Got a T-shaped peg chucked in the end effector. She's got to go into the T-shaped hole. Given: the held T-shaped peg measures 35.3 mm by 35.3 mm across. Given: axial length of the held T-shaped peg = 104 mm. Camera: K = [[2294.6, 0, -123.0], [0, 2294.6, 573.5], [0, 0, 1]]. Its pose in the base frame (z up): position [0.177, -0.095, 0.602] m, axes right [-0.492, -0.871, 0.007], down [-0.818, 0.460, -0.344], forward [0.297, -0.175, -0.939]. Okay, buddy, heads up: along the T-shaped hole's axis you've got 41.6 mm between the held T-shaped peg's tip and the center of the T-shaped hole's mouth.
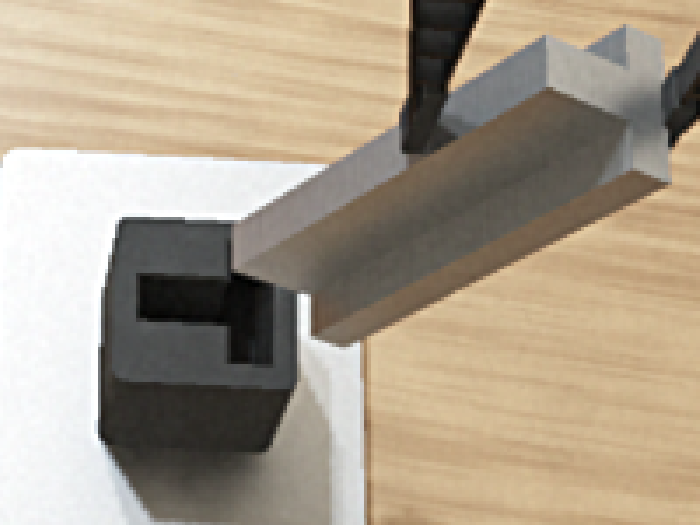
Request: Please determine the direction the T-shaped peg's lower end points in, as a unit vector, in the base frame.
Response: [0.28, 0.41, -0.87]
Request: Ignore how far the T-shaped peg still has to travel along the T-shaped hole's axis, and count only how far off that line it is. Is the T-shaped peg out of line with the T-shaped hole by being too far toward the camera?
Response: Yes
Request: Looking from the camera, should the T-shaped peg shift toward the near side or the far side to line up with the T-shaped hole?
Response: Far side
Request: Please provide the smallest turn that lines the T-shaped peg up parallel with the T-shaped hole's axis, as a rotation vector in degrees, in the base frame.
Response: [-24, 17, 0]
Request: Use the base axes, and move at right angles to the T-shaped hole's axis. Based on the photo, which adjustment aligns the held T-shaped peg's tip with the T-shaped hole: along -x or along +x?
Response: +x
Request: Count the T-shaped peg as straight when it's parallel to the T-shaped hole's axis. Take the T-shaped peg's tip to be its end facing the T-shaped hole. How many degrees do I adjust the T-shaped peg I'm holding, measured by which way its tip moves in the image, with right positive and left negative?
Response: 29°
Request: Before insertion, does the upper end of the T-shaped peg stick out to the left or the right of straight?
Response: right
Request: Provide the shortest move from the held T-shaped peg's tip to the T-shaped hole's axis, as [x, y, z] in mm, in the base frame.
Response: [17.1, 6.7, 0.0]
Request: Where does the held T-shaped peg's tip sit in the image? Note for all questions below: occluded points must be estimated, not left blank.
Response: [289, 266]
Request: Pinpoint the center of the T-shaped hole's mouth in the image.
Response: [206, 300]
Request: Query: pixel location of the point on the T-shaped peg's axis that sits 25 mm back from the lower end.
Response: [356, 228]
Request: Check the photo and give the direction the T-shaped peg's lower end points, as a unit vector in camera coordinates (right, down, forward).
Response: [-0.50, 0.26, 0.83]
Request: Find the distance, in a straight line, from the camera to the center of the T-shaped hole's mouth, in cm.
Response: 62.6 cm
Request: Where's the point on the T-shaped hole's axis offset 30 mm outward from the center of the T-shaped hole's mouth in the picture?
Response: [222, 247]
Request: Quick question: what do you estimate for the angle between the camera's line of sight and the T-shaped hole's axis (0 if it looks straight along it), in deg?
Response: 28
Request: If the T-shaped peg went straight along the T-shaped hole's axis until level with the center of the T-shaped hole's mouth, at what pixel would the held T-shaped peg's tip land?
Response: [262, 340]
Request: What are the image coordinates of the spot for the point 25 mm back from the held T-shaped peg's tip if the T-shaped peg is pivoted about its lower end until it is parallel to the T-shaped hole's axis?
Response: [307, 217]
